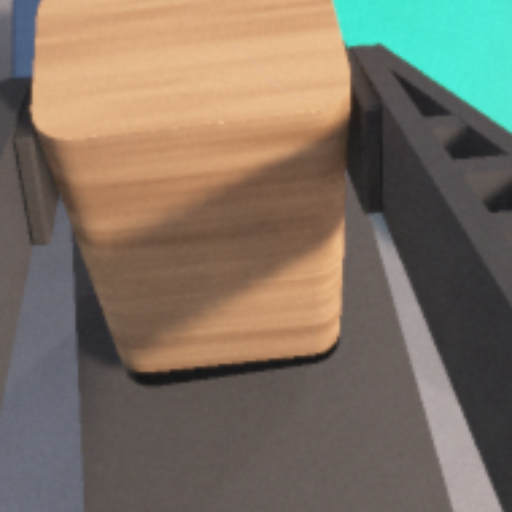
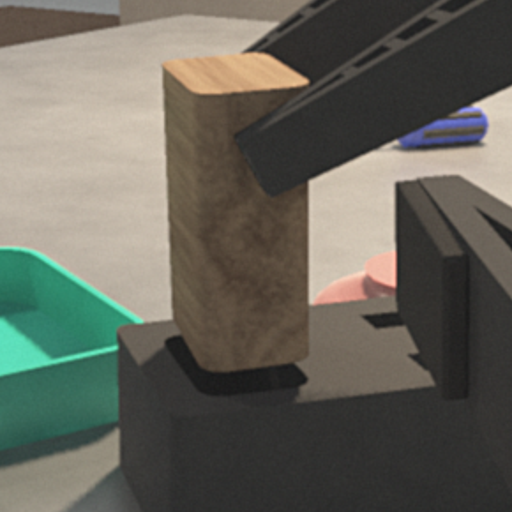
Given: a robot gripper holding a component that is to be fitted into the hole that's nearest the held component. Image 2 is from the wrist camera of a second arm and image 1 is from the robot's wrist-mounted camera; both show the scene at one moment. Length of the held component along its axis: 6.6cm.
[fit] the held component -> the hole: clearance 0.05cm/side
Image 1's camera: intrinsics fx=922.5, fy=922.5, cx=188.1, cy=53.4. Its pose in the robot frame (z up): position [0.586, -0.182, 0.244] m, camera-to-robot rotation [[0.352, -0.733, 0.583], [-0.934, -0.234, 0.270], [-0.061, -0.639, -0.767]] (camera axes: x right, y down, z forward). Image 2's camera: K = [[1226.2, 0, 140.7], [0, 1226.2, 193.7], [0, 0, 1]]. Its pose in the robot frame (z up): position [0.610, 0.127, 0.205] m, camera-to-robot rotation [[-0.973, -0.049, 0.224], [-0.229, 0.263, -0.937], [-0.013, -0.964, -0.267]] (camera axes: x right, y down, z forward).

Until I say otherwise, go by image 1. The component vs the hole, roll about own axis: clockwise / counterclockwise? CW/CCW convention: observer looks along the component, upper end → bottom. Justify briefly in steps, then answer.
Across its bottom, its midline runs from (116, 302) to (331, 279)
Matched to the hole, that would run from (117, 307) to (329, 274)
So it's rolled about 3° clockwise
Final answer: Clockwise

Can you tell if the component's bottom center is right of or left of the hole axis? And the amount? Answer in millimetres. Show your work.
Bottom at (223, 291), hole at (224, 301)
Gap along the axis ≈ 6.8 mm
Pushed straight in, it lands at (224, 307)
Its miss has a component of 0.4 px right
Scale that way ≈ 5.42 px/mm
Offset = 0.4 / 5.42 = 0.1 mm
Final answer: 0.1 mm right

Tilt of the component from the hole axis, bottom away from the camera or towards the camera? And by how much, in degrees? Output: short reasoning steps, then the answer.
If it were straight, the component would be seen about 25° from end-on
It's seen about 28° from end-on
Its upper end leans 28 - 25 = 3° away from the camera, so its bottom points towards the camera
Final answer: 3° towards

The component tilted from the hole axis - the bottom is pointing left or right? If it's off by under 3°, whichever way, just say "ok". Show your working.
Bottom at (223, 291)
50 mm back along its center line: (197, 119)
If it were straight, that would be at (212, 129)
The difference has a component of 13.9 px left
At about 7.27 px/mm, that's 13.9 / 7.27 = 1.9 mm
Its upper end leans asin(1.9 / 50) = 2° that way, so its bottom points right
Final answer: ok
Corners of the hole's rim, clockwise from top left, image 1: (112, 249), (313, 221), (346, 359), (123, 391)
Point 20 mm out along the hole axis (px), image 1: (220, 250)
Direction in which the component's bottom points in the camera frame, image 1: [0.10, 0.66, 0.74]
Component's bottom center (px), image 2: (237, 334)
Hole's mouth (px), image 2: (233, 359)
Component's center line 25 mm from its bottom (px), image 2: (235, 239)
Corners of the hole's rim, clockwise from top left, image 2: (158, 336), (259, 325), (315, 385), (203, 399)
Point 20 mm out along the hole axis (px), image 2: (233, 283)
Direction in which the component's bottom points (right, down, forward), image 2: [0.04, 0.95, 0.31]
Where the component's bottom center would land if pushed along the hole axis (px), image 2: (237, 359)

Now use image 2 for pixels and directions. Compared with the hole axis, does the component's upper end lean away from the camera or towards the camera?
Towards

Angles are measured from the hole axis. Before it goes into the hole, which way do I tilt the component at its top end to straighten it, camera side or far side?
Far side
